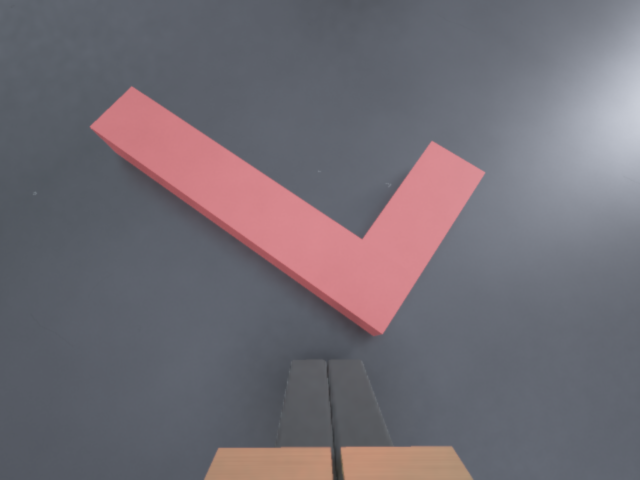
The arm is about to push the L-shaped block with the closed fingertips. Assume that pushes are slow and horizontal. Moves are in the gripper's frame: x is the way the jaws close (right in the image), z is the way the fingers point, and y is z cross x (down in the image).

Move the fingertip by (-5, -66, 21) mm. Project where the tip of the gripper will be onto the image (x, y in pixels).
(314, 202)

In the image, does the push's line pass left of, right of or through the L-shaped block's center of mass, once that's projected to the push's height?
Right of it

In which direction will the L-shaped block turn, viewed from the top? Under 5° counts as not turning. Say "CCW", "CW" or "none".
CCW

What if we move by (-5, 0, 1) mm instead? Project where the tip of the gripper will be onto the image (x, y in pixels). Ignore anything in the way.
(313, 371)

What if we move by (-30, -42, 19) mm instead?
(255, 258)
